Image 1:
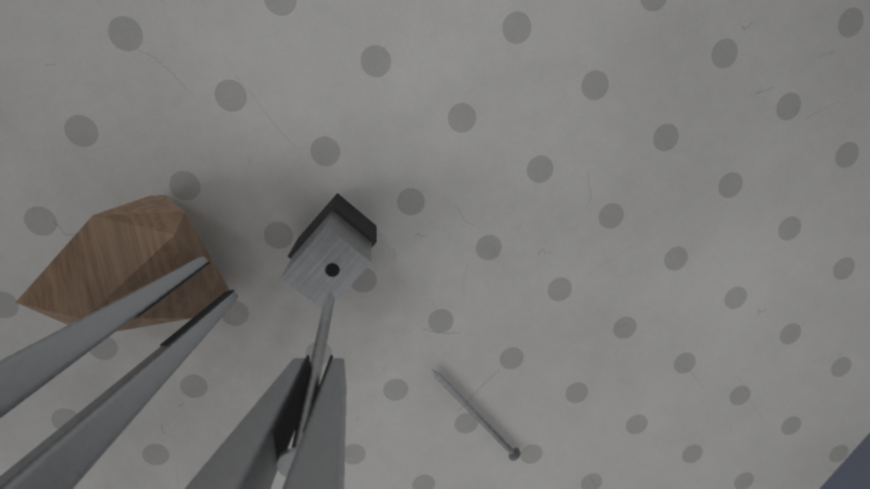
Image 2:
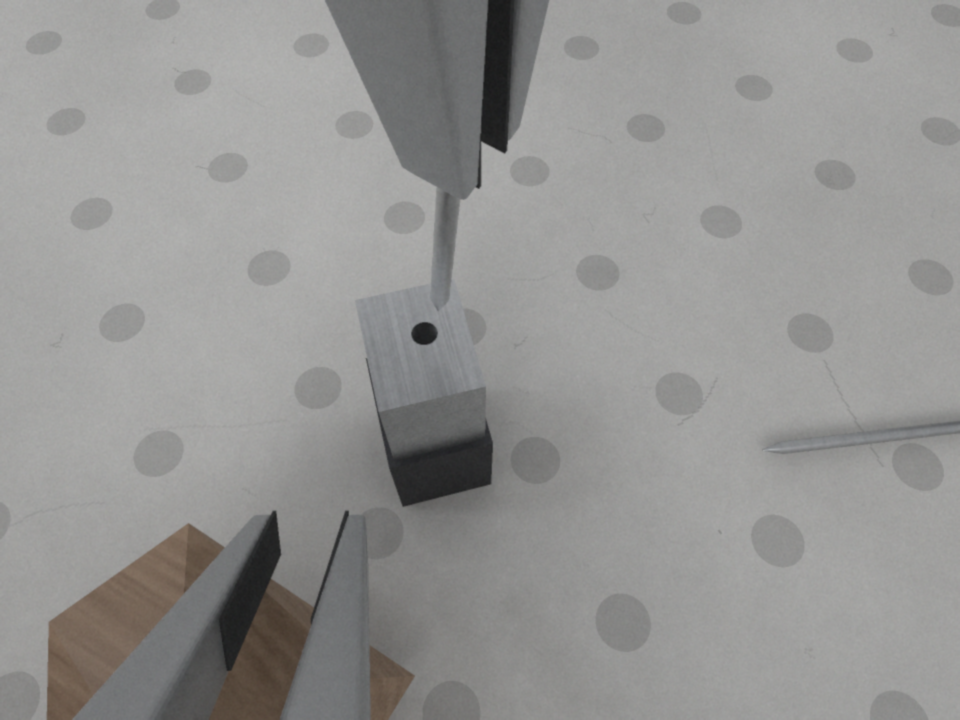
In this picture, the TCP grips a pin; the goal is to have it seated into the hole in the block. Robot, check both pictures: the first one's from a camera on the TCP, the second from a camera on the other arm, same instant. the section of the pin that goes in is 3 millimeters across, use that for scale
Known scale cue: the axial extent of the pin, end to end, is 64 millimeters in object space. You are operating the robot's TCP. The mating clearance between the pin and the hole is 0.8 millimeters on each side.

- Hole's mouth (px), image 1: [332, 270]
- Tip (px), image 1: [331, 292]
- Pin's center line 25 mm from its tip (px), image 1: [321, 339]
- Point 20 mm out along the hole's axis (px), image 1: [326, 293]
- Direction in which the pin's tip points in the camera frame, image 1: [-0.10, -0.39, 0.91]
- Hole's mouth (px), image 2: [424, 333]
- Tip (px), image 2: [438, 310]
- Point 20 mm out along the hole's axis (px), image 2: [414, 265]
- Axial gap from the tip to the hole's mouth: 1.03 cm
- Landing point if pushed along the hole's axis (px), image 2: [441, 341]
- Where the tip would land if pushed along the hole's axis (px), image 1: [333, 280]
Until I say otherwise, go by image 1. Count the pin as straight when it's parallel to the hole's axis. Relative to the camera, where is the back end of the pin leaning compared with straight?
Away from the camera
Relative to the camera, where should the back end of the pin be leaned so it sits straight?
Toward the camera
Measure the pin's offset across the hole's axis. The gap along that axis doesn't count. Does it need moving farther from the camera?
No.
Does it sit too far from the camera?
Yes.
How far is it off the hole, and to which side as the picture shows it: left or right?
1.2 mm to the right
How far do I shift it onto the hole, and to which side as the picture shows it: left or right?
1.2 mm to the left
